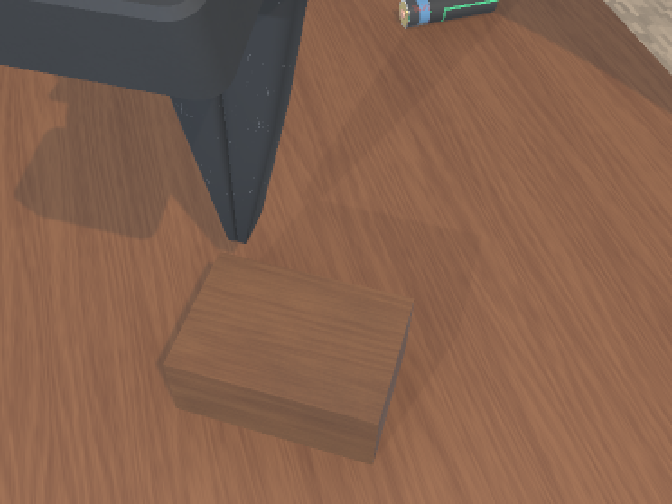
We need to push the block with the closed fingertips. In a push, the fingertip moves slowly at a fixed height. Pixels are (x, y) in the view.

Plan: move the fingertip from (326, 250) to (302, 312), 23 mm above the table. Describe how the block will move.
It slides along with almost no turn.
